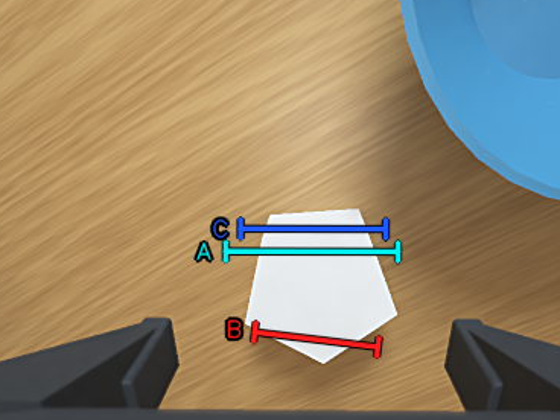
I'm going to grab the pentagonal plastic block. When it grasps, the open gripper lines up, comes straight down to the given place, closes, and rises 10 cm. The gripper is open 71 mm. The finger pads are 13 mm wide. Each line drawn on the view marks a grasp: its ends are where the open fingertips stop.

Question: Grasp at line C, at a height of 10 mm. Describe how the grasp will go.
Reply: It's held firmly, and lifts cleanly.
